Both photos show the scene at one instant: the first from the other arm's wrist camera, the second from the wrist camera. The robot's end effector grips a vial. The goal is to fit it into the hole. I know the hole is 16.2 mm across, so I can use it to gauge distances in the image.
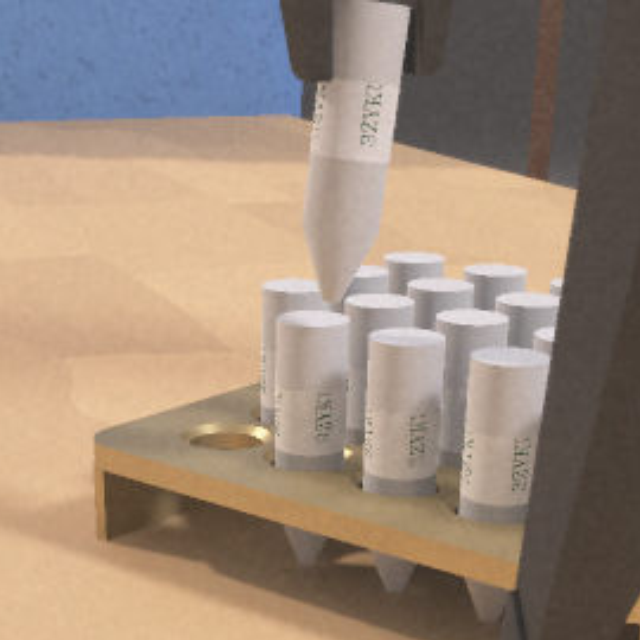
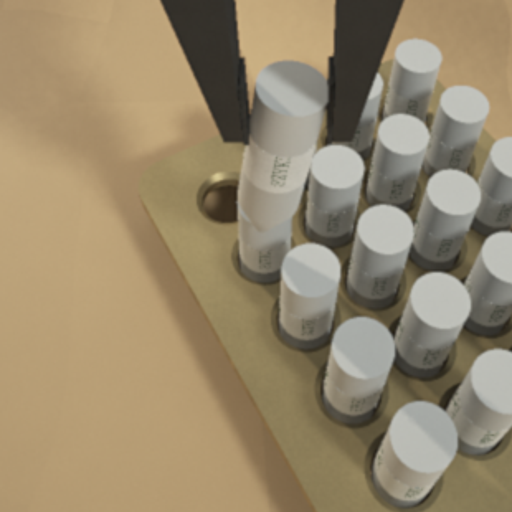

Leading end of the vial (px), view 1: (330, 300)
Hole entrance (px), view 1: (226, 435)
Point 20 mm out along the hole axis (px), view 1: (226, 342)
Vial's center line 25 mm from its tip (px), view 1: (349, 161)
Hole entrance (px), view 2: (228, 197)
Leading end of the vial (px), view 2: (262, 226)
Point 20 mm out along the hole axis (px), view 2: (225, 159)
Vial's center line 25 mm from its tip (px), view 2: (275, 167)
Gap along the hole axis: 34.0 mm
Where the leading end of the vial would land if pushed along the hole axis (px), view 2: (262, 288)
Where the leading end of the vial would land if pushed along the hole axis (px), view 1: (325, 473)
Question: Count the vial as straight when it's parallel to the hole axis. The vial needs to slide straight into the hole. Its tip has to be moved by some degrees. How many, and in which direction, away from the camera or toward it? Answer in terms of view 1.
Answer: 3 degrees, away from the camera.
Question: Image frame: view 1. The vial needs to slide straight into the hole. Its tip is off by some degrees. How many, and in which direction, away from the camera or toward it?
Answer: 3 degrees, toward the camera.
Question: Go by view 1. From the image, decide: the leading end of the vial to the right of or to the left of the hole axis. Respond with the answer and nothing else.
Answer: Right
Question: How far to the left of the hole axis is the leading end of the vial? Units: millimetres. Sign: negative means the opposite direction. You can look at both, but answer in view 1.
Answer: -20.7
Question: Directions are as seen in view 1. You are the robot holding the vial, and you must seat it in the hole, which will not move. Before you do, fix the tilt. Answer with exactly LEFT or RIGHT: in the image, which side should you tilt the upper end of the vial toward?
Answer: LEFT
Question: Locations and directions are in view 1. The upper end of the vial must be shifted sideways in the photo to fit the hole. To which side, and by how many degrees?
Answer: Left, 6°
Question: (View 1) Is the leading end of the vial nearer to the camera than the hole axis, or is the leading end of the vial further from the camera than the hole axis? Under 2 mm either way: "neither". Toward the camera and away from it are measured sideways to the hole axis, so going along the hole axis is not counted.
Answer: Nearer
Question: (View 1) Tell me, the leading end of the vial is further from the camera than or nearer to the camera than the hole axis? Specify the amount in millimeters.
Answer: Nearer, 24.5 mm
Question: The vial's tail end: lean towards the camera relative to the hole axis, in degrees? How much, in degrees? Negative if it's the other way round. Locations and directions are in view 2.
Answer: 0
